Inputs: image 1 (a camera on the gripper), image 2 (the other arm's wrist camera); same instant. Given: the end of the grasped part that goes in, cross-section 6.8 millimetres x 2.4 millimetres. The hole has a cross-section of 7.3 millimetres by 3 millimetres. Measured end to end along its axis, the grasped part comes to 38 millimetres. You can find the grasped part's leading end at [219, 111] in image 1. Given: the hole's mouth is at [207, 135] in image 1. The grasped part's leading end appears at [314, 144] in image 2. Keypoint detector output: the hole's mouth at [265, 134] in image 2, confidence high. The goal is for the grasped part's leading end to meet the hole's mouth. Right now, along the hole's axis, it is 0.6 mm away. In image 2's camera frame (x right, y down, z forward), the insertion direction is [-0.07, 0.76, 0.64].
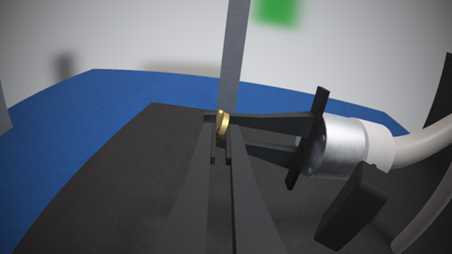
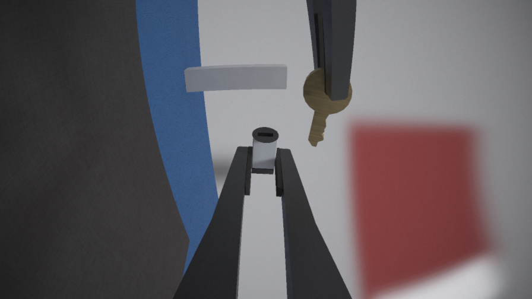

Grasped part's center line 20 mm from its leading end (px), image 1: [220, 122]
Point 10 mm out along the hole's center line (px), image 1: [206, 142]
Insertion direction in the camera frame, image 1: [-0.04, -0.43, 0.90]
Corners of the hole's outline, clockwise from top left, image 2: [257, 132], [273, 133], [273, 136], [257, 136]
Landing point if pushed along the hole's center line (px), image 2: [313, 145]
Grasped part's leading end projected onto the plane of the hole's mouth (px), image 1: [219, 111]
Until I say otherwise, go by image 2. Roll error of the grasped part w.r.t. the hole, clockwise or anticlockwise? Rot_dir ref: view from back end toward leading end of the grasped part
Clockwise
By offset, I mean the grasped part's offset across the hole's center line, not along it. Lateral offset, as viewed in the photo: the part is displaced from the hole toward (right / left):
Right
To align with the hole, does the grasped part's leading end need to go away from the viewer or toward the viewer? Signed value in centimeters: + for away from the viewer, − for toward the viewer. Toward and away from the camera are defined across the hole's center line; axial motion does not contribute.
0.23
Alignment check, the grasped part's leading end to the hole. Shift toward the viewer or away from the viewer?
Away
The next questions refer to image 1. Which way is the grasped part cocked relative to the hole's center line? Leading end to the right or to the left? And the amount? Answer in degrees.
Left, 0.7°
